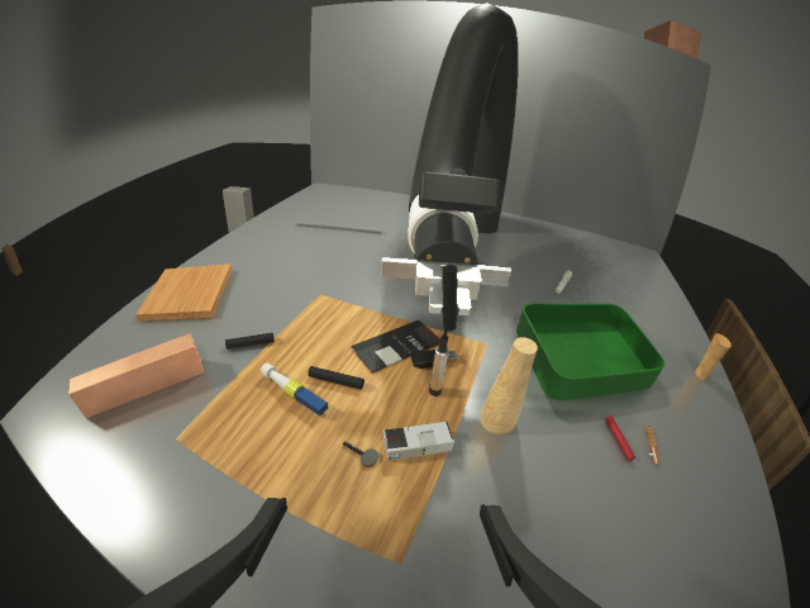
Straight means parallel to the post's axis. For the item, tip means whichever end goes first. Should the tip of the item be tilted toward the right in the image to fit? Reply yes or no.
no
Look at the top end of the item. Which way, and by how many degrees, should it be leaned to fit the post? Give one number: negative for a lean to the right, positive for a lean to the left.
-7°
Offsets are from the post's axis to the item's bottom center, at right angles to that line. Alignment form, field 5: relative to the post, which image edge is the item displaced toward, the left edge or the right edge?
Right edge
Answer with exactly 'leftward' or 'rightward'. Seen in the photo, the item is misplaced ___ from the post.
rightward
